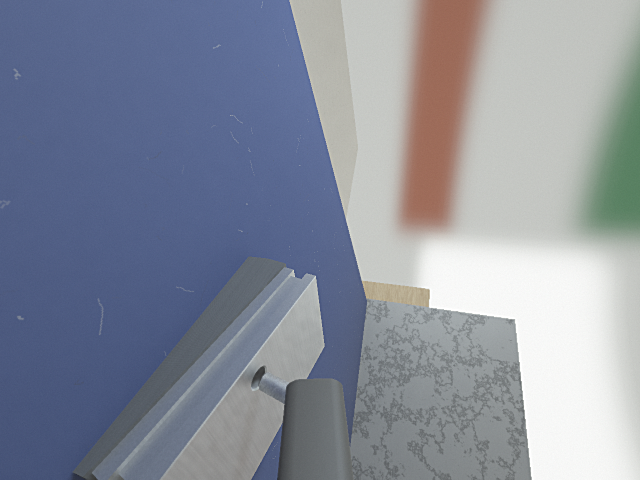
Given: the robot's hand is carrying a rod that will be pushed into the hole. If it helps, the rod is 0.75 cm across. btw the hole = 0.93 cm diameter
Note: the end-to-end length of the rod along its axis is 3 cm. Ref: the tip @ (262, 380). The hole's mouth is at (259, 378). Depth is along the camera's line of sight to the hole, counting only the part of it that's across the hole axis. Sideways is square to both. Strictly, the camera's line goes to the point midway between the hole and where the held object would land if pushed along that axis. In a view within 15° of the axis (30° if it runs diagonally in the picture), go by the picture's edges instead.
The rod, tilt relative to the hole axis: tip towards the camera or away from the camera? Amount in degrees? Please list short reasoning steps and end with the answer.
If it were straight, the rod would be seen about 63° from end-on
It's seen about 64° from end-on
Its tail end leans 64 - 63 = 1° away from the camera, so its tip points towards the camera
=> 1° towards

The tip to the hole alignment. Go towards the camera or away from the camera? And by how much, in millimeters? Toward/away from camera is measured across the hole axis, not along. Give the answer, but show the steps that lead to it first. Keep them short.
Tip at (262, 380), hole at (259, 378)
Gap along the axis ≈ 2.2 mm
Pushed straight in, it lands at (258, 377)
Its miss has a component of 0.9 px towards the camera
Scale that way ≈ 1.07 px/mm
Offset = 0.9 / 1.07 = 0.8 mm
=> 0.8 mm away

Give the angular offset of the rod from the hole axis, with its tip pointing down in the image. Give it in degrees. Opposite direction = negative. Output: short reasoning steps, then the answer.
Tip at (262, 380)
10 mm back along its center line: (281, 390)
If it were straight, that would be at (281, 390)
The difference has a component of 0.2 px down in the image
At about 2.8 px/mm, that's 0.2 / 2.8 = 0.1 mm
Its tail end leans asin(0.1 / 10) = 1° that way, so its tip points up in the image
=> -1
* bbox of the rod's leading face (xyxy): [258, 373, 266, 386]
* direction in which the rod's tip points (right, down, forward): [-0.88, -0.20, 0.43]
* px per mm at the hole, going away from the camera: 1.1
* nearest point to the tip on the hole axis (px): (263, 380)
